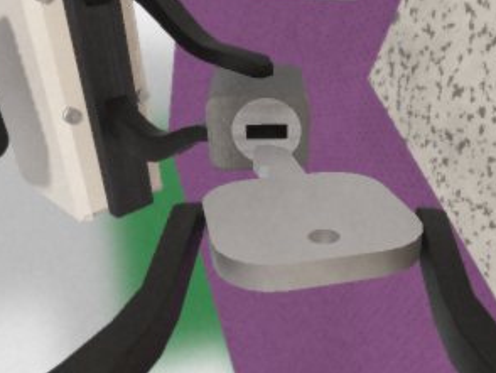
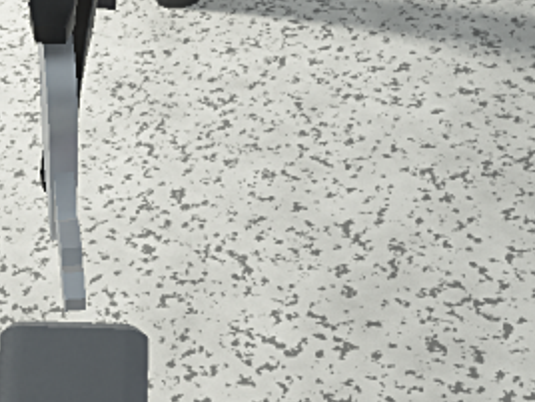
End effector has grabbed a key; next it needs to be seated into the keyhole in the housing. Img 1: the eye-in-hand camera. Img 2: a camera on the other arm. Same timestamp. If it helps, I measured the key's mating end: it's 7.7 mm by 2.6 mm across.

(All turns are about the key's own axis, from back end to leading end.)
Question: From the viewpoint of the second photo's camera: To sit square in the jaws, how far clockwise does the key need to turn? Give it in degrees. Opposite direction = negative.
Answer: -1
